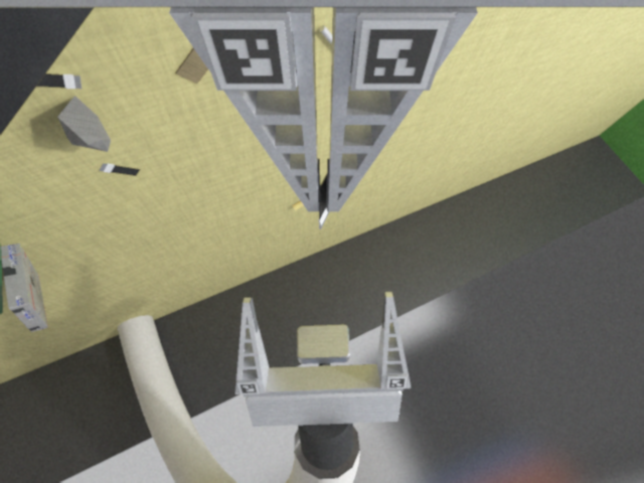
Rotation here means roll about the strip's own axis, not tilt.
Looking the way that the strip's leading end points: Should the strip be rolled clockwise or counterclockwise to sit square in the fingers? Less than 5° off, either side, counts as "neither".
counterclockwise

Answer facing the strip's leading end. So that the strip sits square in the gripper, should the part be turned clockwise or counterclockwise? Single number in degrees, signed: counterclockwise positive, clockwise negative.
-23

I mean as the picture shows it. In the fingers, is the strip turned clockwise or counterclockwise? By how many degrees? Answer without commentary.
23° clockwise

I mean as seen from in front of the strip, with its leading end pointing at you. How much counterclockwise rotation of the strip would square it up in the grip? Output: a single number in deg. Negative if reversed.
-23
